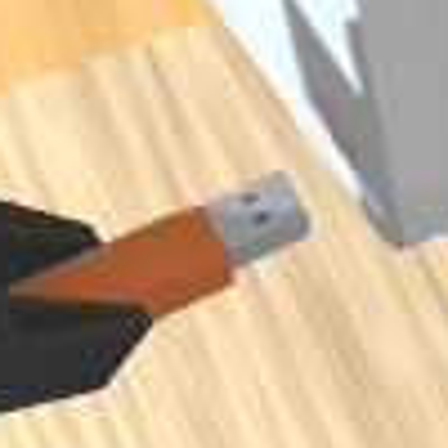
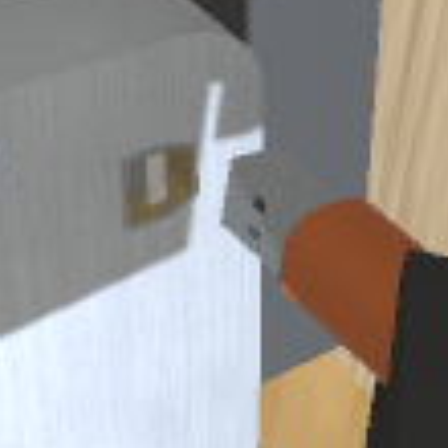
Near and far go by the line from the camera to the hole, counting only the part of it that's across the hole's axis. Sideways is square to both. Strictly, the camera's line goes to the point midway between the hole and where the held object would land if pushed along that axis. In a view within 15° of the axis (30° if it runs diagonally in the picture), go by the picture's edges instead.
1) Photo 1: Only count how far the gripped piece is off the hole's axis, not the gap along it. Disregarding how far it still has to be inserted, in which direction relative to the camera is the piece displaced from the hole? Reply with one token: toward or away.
away
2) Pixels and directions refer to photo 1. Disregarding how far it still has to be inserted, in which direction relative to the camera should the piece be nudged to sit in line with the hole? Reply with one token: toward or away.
toward
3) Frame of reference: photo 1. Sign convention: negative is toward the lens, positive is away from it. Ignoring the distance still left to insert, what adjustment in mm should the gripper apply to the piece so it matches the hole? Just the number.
-2.1
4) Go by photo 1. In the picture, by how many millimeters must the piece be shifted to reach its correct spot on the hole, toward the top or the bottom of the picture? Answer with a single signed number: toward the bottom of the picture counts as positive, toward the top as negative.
-6.4 mm
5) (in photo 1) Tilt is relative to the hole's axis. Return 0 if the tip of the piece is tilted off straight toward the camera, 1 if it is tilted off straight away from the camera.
0
